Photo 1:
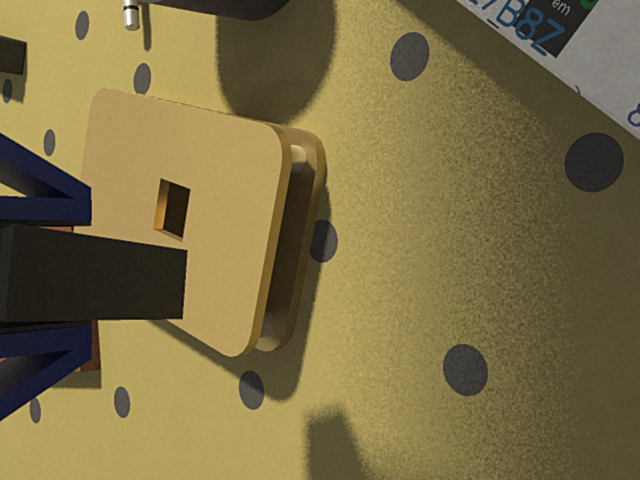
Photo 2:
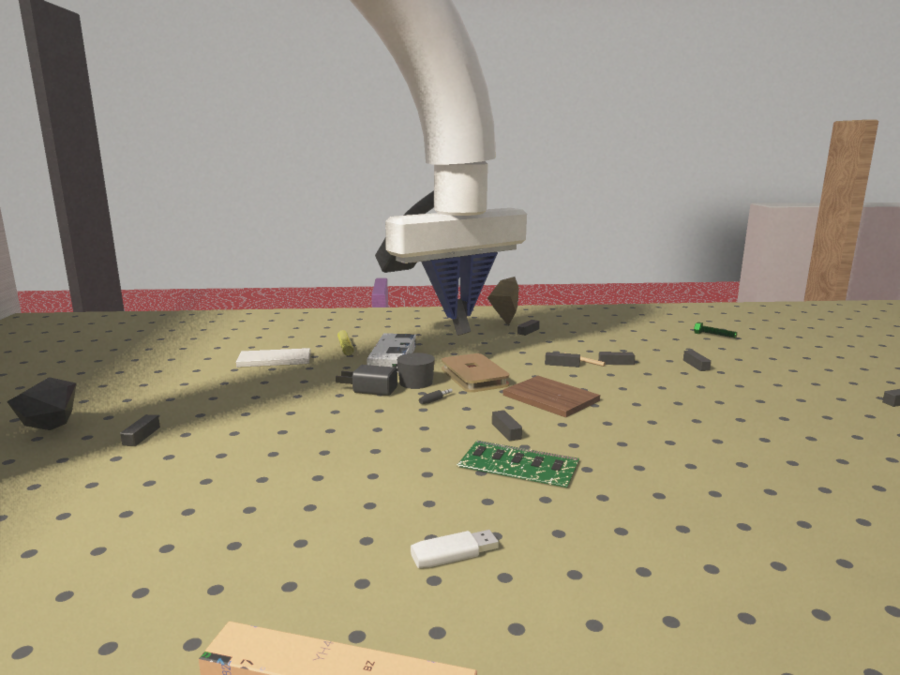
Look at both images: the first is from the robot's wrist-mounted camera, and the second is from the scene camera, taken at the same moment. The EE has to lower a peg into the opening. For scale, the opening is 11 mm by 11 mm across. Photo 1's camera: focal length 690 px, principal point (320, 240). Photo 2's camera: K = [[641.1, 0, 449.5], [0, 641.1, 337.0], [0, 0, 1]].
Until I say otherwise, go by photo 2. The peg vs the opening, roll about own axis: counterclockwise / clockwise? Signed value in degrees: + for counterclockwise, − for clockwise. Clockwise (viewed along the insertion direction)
15

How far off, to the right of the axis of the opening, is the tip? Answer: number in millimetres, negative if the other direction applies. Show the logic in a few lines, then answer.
Tip at (464, 333), opening at (471, 364)
Gap along the axis ≈ 21.5 mm
Pushed straight in, it lands at (464, 354)
Its miss has a component of 7.9 px left
Scale that way ≈ 1.03 px/mm
Offset = 7.9 / 1.03 = 7.7 mm
Final answer: -7.7

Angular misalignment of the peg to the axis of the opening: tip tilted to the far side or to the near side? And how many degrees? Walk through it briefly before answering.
If it were straight, the peg would be seen about 73° from end-on
It's seen about 87° from end-on
Its tail end leans 87 - 73 = 14° to the far side, so its tip points to the near side
Final answer: near side, 14 degrees

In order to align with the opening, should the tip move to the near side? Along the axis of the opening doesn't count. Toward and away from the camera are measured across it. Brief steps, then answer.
Photo 2: tip at (464, 333), opening at (471, 364)
Photo 1: tip at (159, 283), opening at (171, 209)
Let g be the gap along the axis, d the offset away from photo 2's camera, and s the offset to the right in photo 2
s ≈ -7.7 mm
In photo 2 it looks 30.4 mm out along the axis: 0.94 g + 0.33 d = 30.4
In photo 1 it looks 1.4 mm out along the axis: 0.83 g - 0.46 d + 0.33 s = 1.4
Solving: g = 21.6 mm, d = 30.5 mm
Final answer: yes

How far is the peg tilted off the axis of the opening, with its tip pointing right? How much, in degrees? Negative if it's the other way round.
17
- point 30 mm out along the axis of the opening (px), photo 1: (24, 203)
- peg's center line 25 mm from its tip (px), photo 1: (34, 274)
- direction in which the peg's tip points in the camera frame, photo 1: [0.38, 0.10, 0.92]
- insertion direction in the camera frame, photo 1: [0.69, 0.00, 0.72]
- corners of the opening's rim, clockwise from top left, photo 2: (464, 363), (474, 362), (479, 365), (468, 367)
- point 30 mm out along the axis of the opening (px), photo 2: (472, 334)
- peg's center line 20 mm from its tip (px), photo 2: (458, 314)
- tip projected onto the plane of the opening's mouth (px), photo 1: (264, 277)
